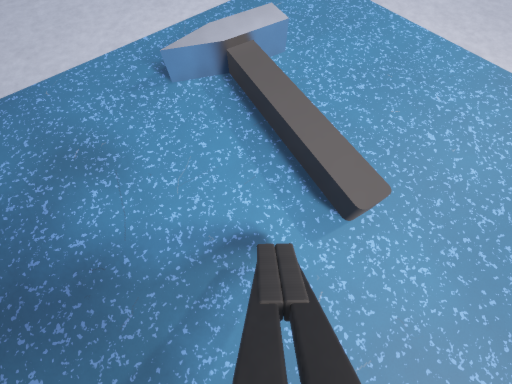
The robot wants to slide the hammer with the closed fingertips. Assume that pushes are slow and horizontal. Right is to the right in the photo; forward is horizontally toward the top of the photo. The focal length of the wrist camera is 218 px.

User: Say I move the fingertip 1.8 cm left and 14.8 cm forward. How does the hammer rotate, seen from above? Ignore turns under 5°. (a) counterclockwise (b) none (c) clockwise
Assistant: a

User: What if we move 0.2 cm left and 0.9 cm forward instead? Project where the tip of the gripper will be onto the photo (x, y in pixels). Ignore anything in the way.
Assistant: (270, 235)
